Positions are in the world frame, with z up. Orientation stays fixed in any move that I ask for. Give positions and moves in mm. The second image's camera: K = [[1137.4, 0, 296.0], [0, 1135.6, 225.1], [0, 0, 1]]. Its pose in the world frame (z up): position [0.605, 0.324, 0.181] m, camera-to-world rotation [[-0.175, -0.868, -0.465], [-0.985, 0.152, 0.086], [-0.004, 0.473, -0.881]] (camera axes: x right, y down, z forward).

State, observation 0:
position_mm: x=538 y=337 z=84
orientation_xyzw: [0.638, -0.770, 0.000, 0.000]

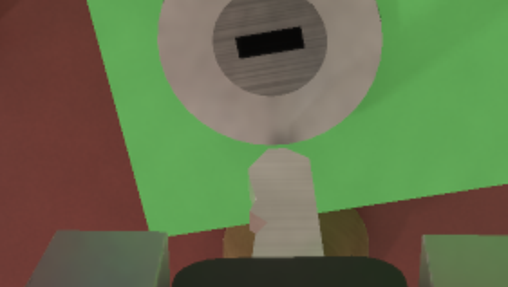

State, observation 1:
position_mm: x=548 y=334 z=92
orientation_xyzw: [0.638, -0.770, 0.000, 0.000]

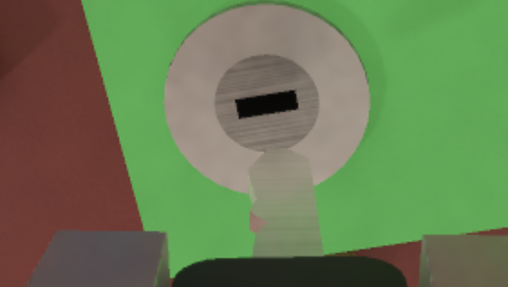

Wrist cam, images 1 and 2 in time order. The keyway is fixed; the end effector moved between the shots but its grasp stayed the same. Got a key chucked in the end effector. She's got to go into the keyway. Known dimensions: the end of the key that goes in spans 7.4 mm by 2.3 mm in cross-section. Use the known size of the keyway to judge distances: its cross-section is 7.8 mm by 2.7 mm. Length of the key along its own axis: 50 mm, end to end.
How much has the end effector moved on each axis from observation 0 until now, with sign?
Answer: x=10 y=-3 z=8

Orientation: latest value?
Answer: [0.638, -0.770, 0.000, 0.000]

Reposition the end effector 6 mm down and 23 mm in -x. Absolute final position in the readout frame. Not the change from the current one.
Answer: x=525 y=334 z=86
